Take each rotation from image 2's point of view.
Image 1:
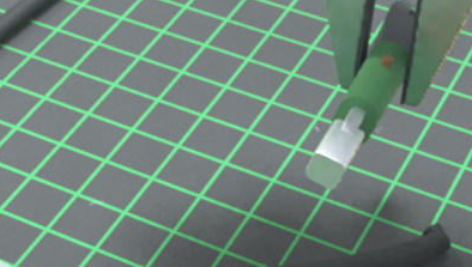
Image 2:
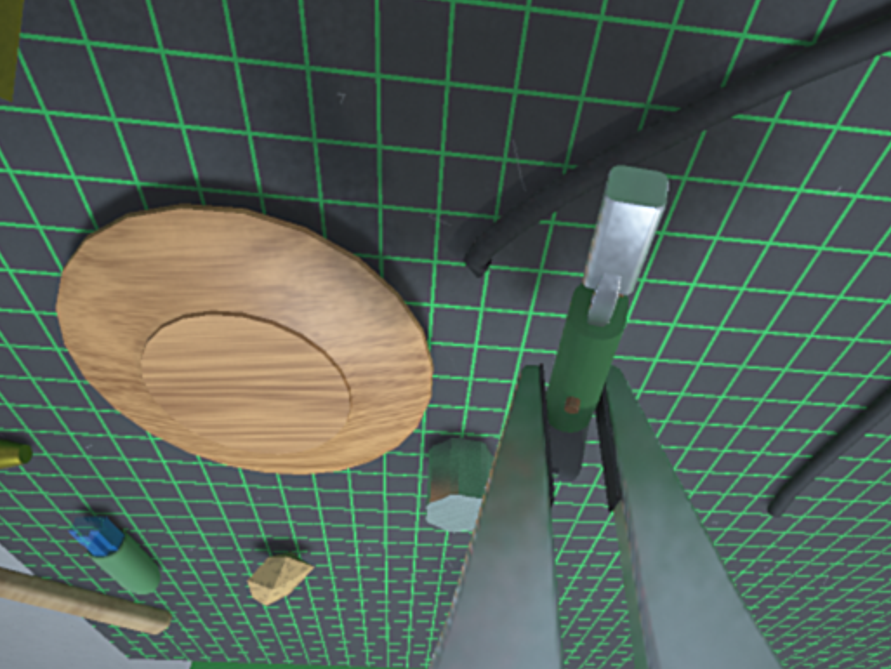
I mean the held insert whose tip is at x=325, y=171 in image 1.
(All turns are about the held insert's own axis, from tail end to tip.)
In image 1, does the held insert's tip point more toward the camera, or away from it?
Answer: toward
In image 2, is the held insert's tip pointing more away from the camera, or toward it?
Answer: toward
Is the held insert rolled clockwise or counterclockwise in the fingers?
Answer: clockwise
